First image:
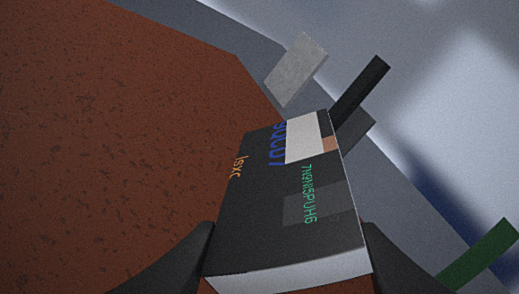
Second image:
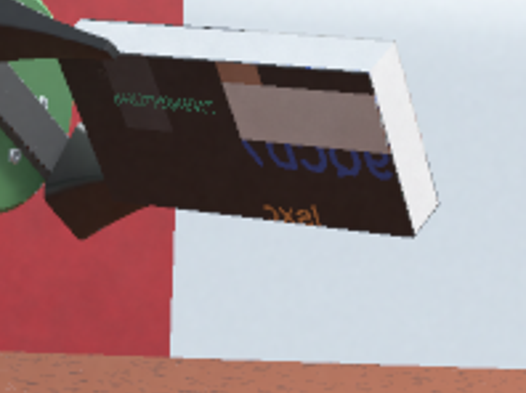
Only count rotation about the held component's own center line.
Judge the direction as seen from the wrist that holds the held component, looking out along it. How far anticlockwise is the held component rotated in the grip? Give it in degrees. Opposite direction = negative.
+19
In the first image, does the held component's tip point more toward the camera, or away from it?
Away
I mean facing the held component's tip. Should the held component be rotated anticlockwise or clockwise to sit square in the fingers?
Anticlockwise
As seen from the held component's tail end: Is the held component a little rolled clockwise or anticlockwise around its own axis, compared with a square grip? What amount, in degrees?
19° anticlockwise
